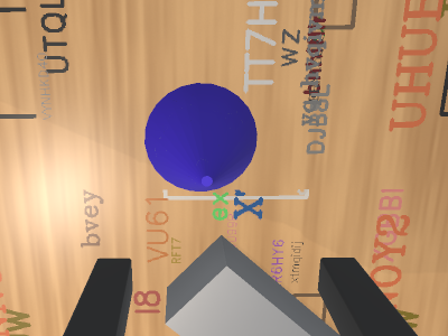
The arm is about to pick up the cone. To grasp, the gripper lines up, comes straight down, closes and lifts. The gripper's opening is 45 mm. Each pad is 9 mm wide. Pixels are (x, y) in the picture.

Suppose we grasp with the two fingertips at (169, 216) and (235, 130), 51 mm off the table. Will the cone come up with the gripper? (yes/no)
yes
